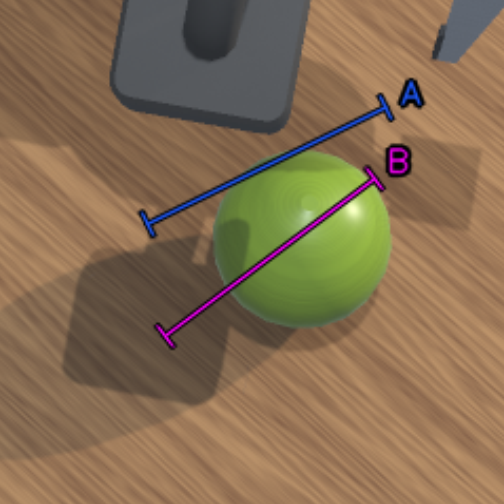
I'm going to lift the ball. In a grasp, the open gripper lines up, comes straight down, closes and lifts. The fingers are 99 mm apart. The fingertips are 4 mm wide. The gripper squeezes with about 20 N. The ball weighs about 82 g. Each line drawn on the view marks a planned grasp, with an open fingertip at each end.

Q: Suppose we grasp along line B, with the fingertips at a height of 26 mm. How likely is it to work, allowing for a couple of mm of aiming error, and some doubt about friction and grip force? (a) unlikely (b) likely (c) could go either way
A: b
